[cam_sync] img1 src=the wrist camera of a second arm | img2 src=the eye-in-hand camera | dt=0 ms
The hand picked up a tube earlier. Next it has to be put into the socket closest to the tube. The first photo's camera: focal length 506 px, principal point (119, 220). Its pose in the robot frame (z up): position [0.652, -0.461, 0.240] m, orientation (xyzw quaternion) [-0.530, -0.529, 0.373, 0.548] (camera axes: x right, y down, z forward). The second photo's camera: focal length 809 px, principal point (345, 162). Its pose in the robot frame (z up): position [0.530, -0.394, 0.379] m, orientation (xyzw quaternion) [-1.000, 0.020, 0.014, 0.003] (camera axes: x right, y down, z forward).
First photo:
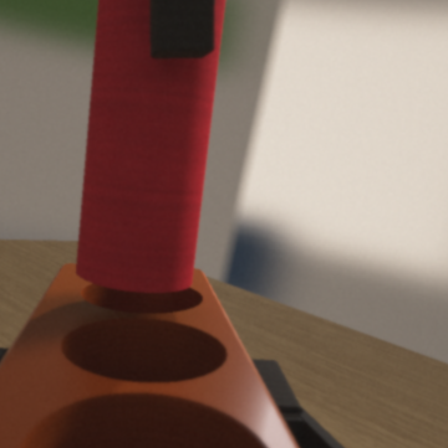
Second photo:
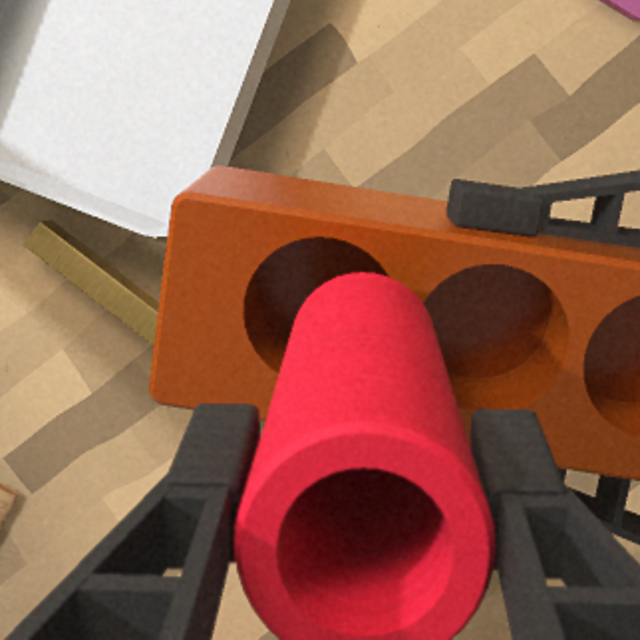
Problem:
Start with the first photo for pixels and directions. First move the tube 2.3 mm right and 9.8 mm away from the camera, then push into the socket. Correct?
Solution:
No. Swing the tube's back end 3° left, pivoting on its tip. Then make that move, and slide it straight in.

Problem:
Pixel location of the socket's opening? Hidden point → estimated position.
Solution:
(141, 293)

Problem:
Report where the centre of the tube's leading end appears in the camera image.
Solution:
(133, 275)

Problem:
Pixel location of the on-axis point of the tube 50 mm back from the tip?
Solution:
(153, 76)

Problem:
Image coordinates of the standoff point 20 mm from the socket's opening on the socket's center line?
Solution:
(144, 223)

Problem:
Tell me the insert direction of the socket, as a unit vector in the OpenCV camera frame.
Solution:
[-0.03, 0.99, 0.14]

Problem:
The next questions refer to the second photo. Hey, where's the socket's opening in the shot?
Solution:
(320, 312)

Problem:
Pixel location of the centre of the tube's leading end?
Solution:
(363, 343)

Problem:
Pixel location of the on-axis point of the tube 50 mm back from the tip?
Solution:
(363, 449)

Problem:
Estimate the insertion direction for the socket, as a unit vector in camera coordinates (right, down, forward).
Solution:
[0.03, -0.15, 0.99]

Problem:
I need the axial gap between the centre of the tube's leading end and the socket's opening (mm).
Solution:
7.7 mm

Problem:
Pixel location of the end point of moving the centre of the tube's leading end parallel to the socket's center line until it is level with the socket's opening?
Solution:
(363, 330)

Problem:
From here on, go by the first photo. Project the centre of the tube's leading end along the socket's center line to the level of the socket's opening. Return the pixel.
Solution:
(132, 304)

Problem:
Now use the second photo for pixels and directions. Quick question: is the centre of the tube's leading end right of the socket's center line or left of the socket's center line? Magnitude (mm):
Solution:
right, 9.6 mm

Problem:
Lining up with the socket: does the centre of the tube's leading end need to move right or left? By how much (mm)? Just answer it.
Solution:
left, 9.6 mm
